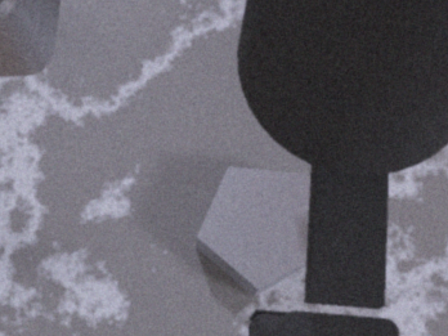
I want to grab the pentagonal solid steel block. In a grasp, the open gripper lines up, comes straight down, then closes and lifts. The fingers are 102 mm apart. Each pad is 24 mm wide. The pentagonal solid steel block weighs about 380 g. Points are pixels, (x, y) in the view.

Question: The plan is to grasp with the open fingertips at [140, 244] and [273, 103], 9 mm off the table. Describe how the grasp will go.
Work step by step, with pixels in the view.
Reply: Way in: clear.
The fingers overlap it by 9 mm from their tips.
They meet a corner or a slope.
That's too steep for friction to hold.
Answer: It slips out as the fingers close.
